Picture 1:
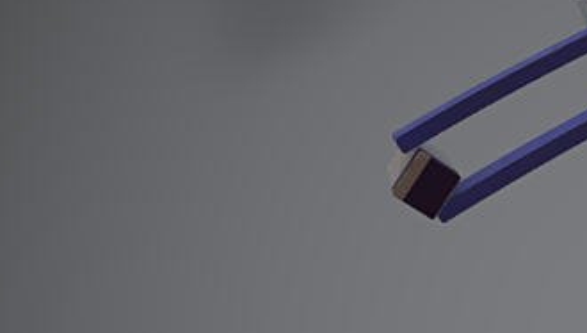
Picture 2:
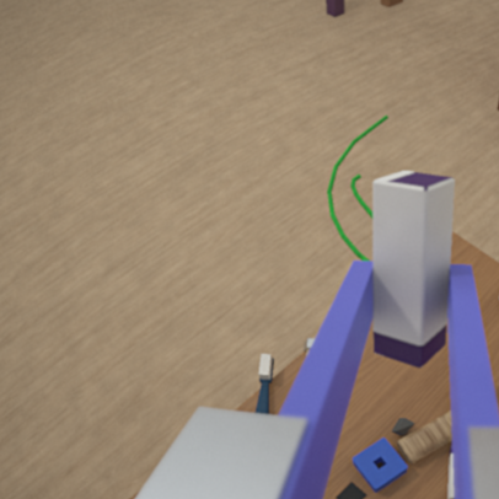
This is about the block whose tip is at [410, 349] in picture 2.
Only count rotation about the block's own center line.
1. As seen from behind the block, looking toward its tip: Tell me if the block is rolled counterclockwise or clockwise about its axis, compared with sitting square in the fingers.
Clockwise
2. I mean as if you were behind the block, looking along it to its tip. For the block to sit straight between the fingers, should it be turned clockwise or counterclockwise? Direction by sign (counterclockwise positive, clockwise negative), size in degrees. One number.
27
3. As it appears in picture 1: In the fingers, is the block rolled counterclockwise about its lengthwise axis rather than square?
Yes
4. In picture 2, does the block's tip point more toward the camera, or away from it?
Away
